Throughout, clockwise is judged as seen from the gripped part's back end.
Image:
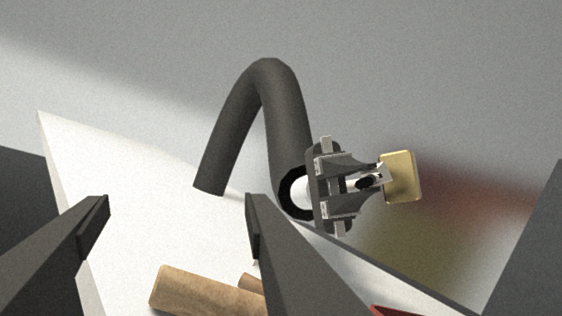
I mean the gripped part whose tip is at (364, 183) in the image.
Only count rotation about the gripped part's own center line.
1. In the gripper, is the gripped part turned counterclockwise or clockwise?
Clockwise
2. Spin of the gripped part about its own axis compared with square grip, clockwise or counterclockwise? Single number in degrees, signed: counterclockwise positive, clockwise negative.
-14
